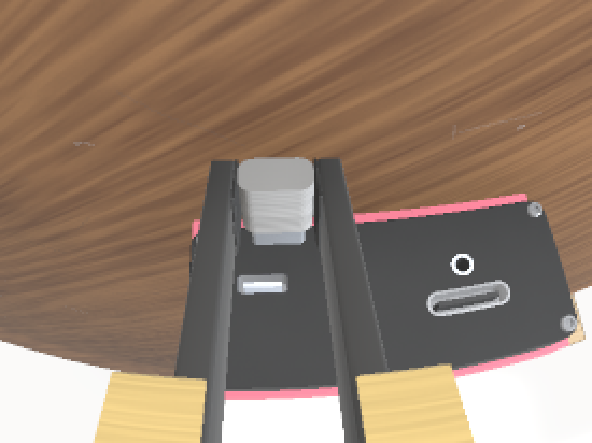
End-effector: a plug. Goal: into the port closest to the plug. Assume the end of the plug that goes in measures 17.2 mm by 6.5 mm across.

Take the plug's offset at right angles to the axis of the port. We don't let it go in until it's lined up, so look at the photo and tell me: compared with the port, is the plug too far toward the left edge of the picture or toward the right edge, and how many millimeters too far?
Toward the right edge, 6.7 mm
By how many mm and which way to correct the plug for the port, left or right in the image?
6.7 mm left
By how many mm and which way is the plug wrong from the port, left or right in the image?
6.7 mm right
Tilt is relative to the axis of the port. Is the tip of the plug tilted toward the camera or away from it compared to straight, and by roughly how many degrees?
Toward the camera, 9.9°
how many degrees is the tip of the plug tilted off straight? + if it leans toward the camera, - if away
+9.9°
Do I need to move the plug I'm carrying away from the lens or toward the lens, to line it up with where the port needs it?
I need to move it toward the lens.
